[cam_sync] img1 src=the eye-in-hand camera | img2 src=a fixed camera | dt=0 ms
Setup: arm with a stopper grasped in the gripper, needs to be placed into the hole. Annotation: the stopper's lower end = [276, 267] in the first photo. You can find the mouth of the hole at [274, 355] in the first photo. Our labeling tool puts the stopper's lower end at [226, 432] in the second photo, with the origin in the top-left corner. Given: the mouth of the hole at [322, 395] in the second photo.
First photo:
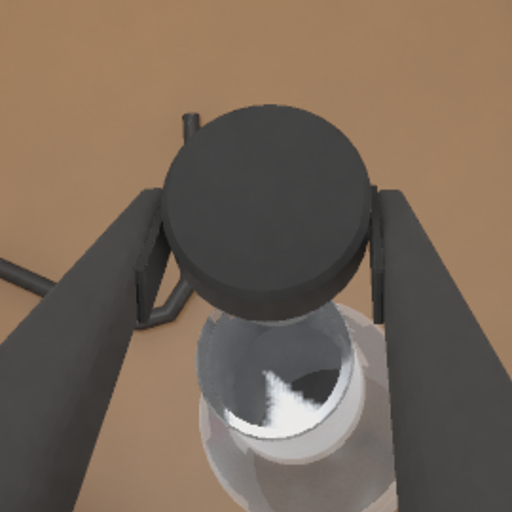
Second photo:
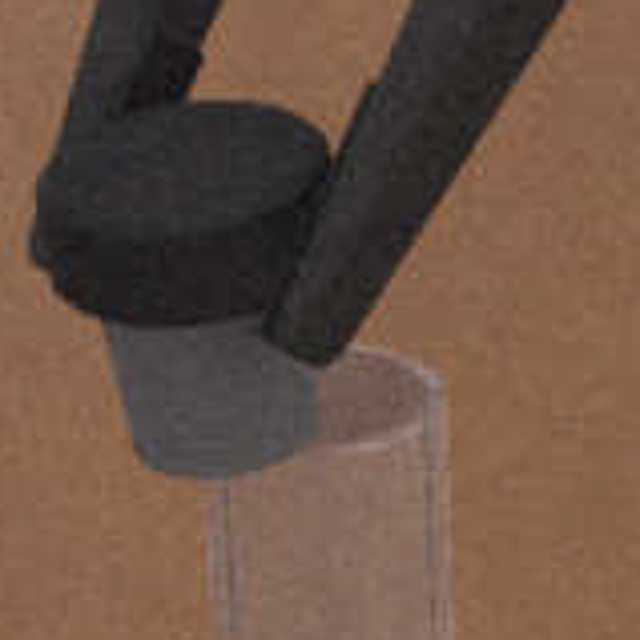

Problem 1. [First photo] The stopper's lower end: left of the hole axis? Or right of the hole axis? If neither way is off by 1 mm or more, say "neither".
neither
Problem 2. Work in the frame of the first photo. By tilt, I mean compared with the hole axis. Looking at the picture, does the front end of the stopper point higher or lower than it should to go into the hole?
lower
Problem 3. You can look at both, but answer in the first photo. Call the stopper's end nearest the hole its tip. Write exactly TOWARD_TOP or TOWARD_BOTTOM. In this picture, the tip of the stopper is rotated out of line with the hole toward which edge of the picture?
TOWARD_BOTTOM
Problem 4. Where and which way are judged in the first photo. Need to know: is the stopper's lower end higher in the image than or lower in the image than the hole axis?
higher
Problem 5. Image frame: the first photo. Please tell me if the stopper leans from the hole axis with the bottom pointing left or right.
left
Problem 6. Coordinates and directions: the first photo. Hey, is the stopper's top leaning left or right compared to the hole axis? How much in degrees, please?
3° right
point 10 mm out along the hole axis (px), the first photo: [266, 342]
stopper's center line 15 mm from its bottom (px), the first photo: [271, 231]
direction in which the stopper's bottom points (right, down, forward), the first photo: [0.01, 0.52, 0.86]
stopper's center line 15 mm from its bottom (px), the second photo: [202, 288]
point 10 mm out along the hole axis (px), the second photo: [317, 299]
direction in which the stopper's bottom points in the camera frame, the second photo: [0.13, 0.83, 0.55]
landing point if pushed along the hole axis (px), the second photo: [227, 442]
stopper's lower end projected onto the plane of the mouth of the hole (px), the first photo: [277, 269]
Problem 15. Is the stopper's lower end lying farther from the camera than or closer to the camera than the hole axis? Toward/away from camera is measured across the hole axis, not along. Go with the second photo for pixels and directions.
closer
